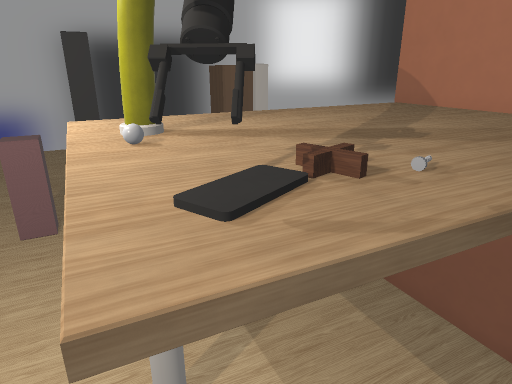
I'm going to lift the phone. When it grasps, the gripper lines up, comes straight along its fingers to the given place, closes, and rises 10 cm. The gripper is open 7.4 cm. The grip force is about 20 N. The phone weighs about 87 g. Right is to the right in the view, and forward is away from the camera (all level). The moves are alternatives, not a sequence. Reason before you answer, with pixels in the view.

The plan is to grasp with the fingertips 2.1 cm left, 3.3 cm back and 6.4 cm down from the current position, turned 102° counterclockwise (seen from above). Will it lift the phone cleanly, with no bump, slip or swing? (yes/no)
Open fingertips: (174, 179) and (171, 203)
Their height above the table: 1.5 cm
Way in: clear.
Between the pads: nothing. They close 0.4 cm short of it.
Answer: no

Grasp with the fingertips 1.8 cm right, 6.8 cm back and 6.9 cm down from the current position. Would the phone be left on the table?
Open fingertips: (167, 207) and (248, 208)
Their height above the table: 1.0 cm
Way in: clear.
The fingers overlap it by 0.5 cm from their tips.
They meet a corner or a slope.
That's too steep for friction to hold.
Answer: Yes.

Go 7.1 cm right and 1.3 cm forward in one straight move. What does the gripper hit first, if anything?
Path of the gripper's tip: (195, 120) to (264, 118)
Height above the table: 7.9 cm to 7.9 cm
Nothing is in the way.
Answer: Nothing

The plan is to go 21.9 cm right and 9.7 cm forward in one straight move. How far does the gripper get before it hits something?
Path of the gripper's tip: (195, 120) to (378, 109)
Height above the table: 7.9 cm to 7.9 cm
Nothing is in the way.
Answer: All the way
